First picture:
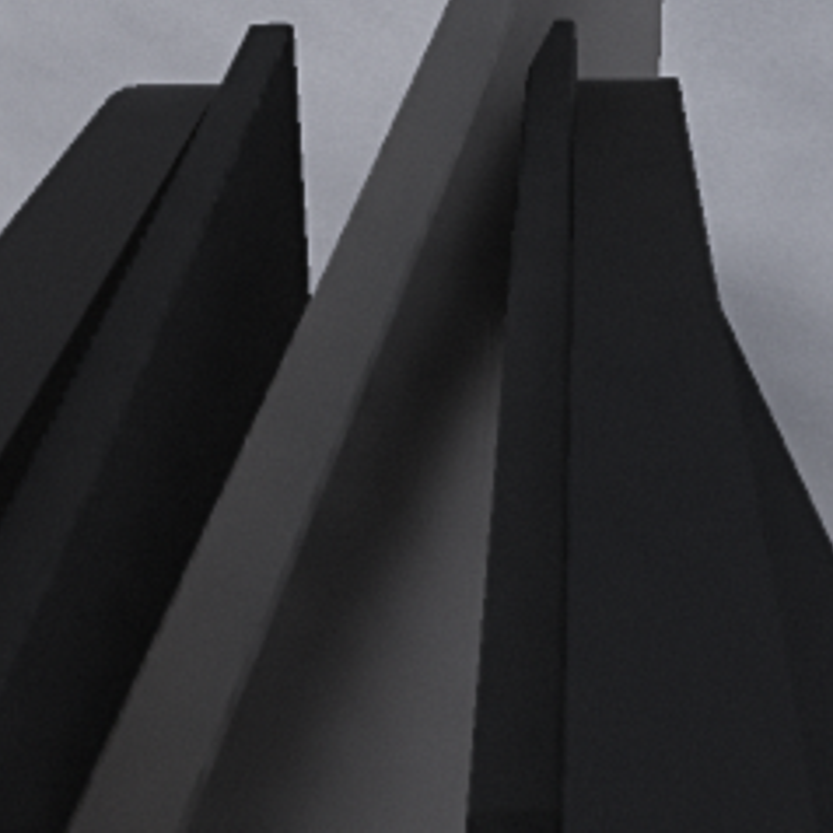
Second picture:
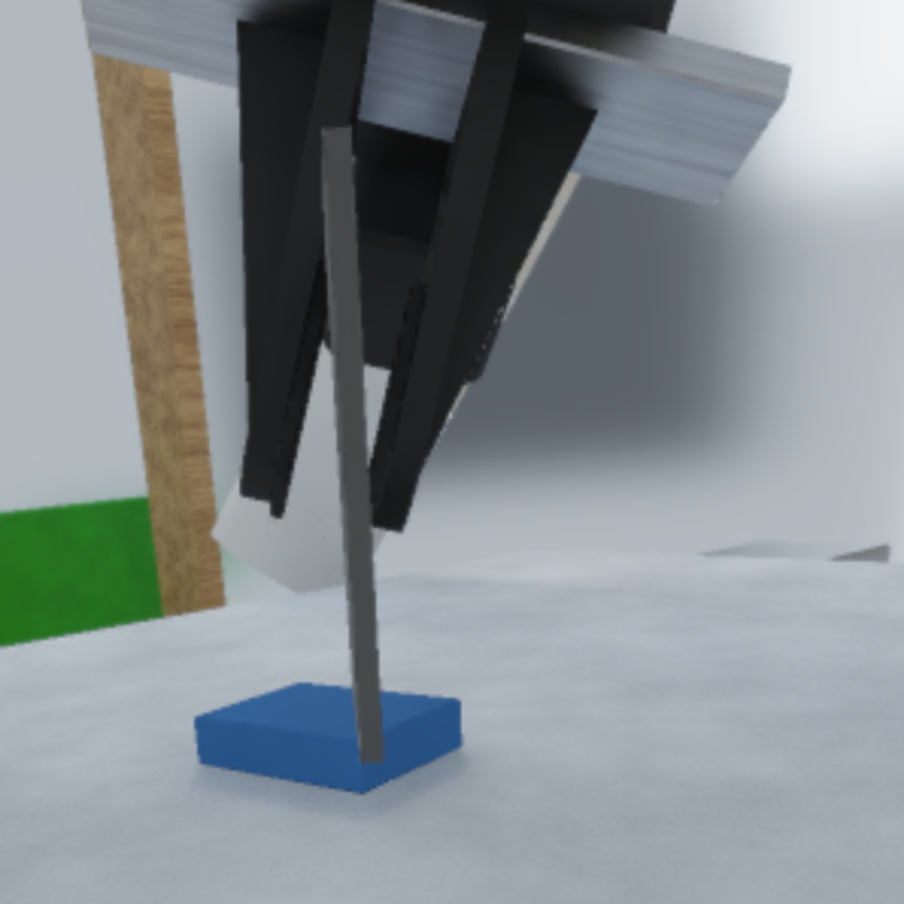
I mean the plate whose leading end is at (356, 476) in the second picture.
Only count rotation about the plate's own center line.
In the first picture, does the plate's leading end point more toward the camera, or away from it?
away
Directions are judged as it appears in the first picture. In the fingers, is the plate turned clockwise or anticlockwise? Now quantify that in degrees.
17° clockwise
